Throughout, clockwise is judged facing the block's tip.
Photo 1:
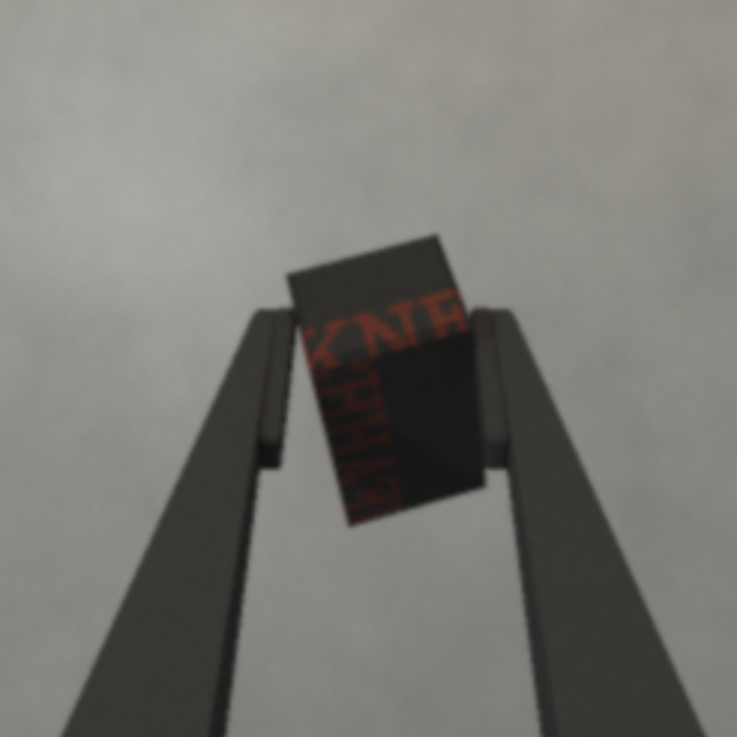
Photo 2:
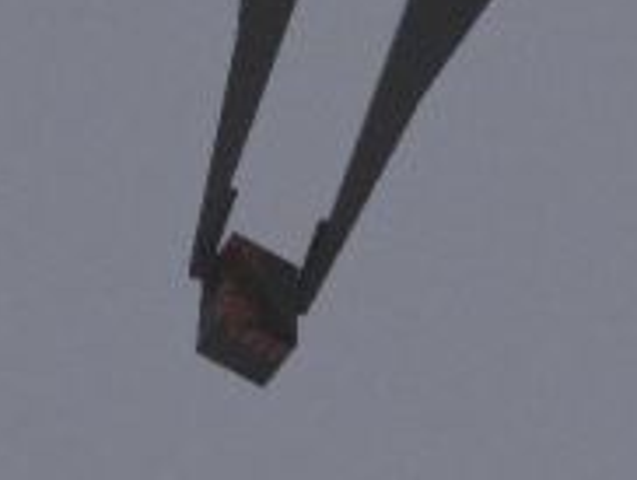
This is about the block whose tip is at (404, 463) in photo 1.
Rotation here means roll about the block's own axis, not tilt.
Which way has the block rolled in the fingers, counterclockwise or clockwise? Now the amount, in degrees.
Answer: Clockwise, 14°
